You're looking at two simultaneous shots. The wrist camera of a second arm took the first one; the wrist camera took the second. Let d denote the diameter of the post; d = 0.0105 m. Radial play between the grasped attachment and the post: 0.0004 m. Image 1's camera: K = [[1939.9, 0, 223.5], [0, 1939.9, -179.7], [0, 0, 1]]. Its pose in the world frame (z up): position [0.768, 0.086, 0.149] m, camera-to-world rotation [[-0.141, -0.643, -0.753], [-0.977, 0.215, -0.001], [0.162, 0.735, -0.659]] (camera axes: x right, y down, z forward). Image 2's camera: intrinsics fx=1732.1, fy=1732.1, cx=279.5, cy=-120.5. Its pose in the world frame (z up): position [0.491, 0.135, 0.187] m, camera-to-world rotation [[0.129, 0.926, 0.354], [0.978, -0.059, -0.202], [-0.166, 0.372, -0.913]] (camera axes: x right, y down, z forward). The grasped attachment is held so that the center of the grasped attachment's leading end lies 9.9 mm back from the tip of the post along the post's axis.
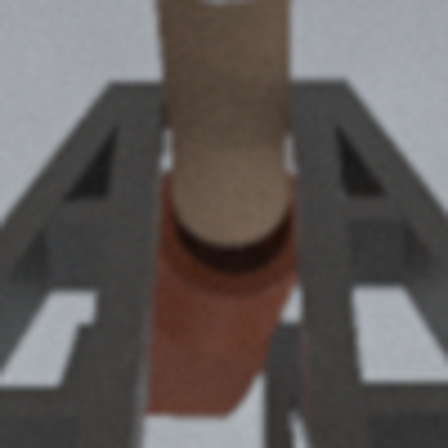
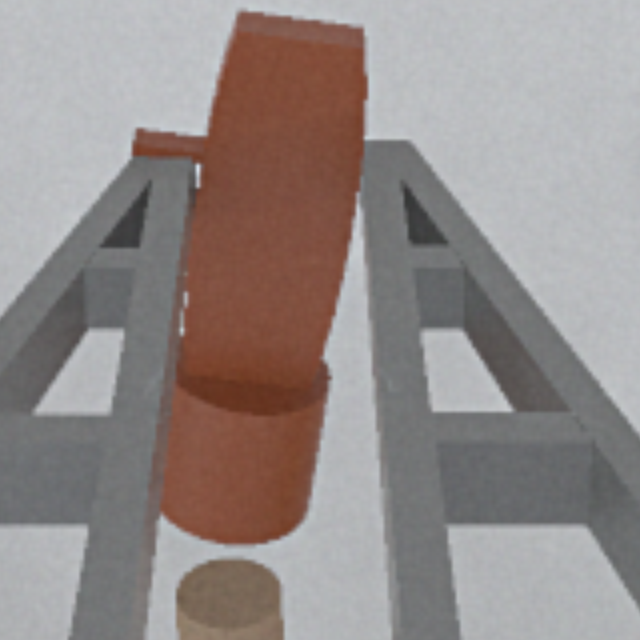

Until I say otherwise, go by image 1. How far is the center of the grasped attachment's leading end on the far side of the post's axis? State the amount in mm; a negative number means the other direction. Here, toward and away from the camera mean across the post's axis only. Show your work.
Image 1: leading end at (232, 218), post at (230, 190)
Image 2: leading end at (228, 494), post at (229, 592)
Let g be the gap along the axis, d the offset away from image 1's camera, and s the offset to the right in image 1
s ≈ 0.0 mm
In image 1 it looks 2.7 mm out along the axis: 0.42 g - 0.91 d = 2.7
In image 2 it looks 8.8 mm out along the axis: 0.78 g + 0.62 d + 0.05 s = 8.8
Solving: g = 10.0 mm, d = 1.6 mm
Answer: 1.6
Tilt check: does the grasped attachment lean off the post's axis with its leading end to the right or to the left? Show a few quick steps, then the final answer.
Leading end at (232, 218)
30 mm back along its center line: (195, 334)
If it were straight, that would be at (236, 335)
The difference has a component of 41.8 px to the left
At about 9.33 px/mm, that's 41.8 / 9.33 = 4.5 mm
Its tail end leans asin(4.5 / 30) = 9° that way, so its leading end points to the right
Answer: Right
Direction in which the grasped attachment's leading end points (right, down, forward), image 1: [0.13, -0.58, -0.80]
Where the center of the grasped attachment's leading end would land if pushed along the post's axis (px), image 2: (230, 580)
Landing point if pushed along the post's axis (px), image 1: (230, 172)
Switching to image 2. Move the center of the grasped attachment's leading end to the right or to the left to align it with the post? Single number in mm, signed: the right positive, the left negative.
-0.1
